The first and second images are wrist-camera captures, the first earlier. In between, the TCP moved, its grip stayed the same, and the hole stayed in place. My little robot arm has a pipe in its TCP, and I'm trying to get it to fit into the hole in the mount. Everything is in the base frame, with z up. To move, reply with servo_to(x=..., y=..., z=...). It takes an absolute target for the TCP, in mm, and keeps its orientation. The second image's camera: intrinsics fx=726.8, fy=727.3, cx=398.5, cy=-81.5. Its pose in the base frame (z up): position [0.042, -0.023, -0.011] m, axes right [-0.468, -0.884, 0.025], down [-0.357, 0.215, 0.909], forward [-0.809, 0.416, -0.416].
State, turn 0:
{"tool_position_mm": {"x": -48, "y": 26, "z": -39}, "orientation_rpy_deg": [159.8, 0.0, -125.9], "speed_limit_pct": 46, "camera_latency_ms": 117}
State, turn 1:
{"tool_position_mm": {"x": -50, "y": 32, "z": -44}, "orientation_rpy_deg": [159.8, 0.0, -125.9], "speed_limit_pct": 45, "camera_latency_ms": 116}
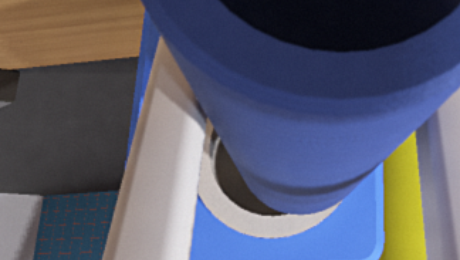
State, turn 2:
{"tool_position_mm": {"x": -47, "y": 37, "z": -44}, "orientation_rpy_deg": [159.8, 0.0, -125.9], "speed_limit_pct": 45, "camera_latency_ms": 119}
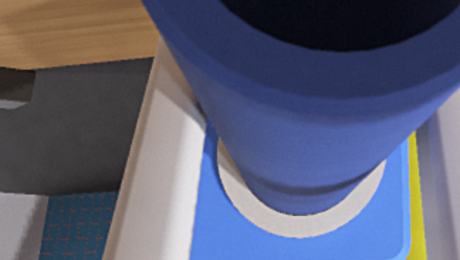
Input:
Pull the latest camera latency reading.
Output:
119 ms

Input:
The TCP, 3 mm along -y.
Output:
servo_to(x=-47, y=34, z=-44)
